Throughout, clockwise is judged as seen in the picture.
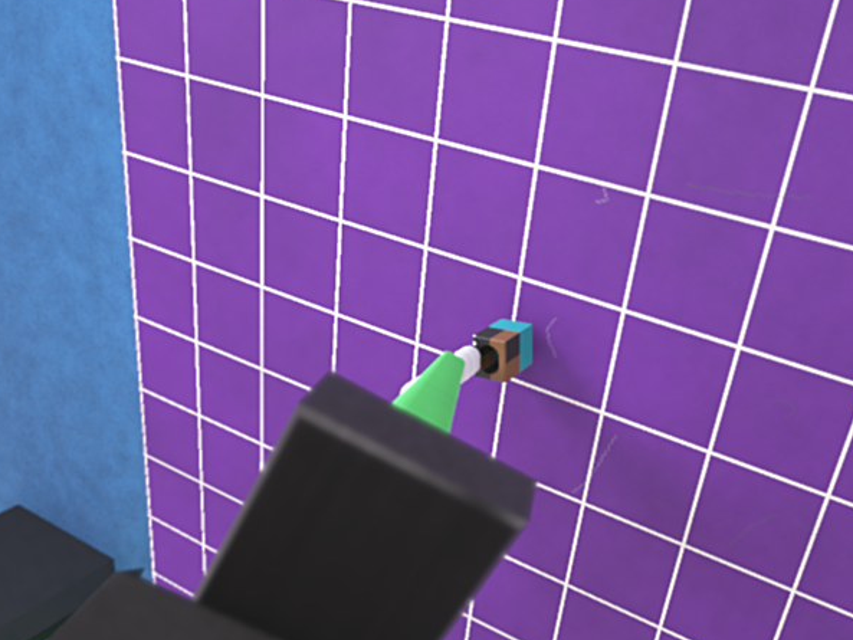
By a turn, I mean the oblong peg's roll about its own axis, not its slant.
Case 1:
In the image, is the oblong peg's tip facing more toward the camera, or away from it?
away
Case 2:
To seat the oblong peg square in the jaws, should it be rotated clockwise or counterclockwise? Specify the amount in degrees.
31° clockwise
